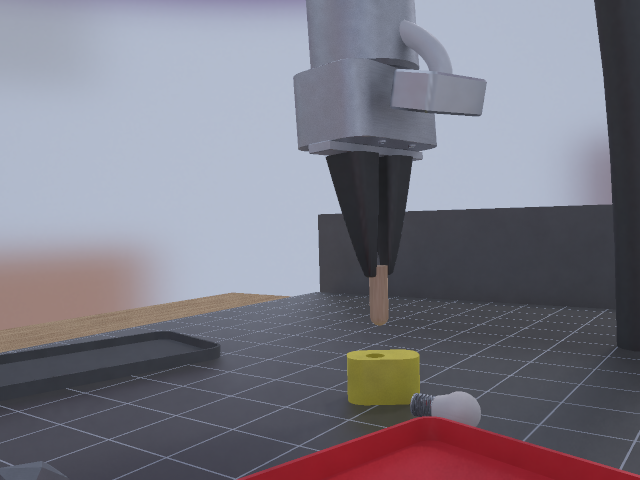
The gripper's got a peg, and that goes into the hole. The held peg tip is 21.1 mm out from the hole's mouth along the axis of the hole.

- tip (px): (379, 325)
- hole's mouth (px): (375, 355)
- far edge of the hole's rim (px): (375, 353)
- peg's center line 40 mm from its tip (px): (378, 266)
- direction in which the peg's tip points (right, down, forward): [0.03, 1.00, 0.03]
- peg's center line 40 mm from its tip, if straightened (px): (378, 266)
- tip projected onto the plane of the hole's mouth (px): (380, 356)
